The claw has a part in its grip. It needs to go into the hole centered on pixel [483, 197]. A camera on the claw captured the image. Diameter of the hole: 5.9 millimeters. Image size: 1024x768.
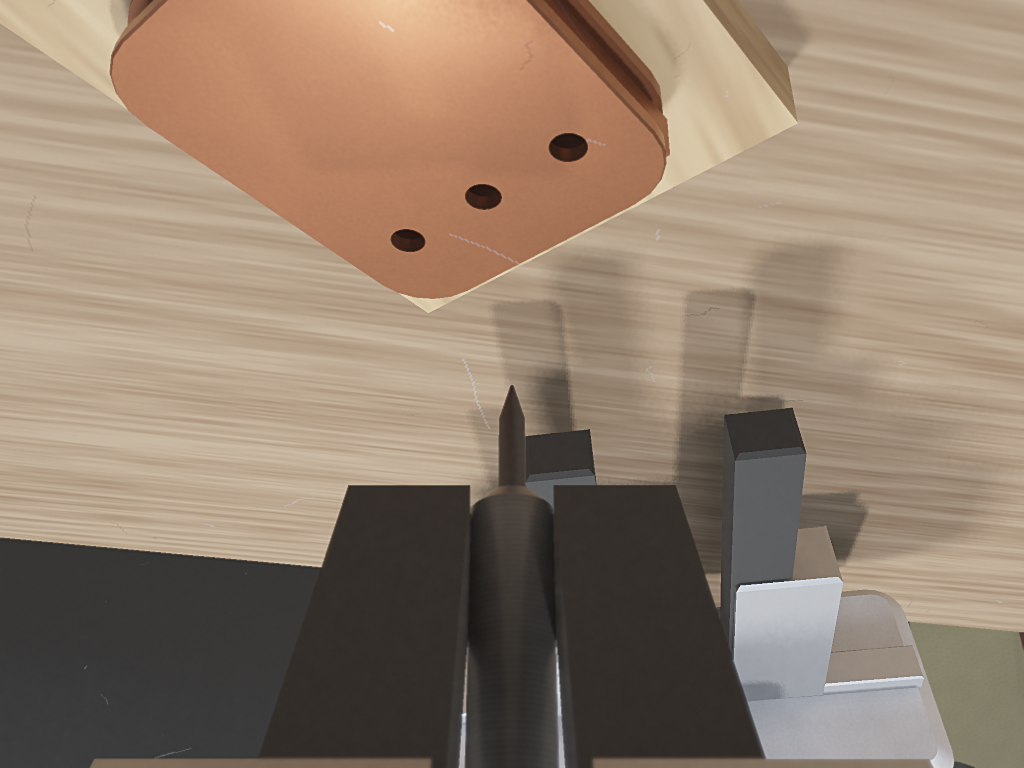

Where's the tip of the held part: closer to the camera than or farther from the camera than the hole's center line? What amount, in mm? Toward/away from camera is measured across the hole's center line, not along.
11 mm closer
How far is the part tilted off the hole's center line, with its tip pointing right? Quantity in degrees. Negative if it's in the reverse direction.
-2
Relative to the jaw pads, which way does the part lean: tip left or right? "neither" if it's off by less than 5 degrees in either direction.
neither
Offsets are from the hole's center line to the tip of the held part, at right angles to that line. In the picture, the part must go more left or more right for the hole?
More left
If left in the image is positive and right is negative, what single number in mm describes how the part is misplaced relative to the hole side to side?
-5 mm
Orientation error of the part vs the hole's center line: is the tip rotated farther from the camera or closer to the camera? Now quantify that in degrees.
0 degrees
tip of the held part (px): [512, 386]
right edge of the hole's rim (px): [501, 198]
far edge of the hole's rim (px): [483, 209]
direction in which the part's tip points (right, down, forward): [0.00, -0.84, 0.54]
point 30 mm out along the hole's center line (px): [473, 353]
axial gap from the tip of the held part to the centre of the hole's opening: 42 mm
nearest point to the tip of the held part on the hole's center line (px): [469, 426]
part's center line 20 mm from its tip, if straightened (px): [506, 532]
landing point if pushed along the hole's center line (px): [520, 149]
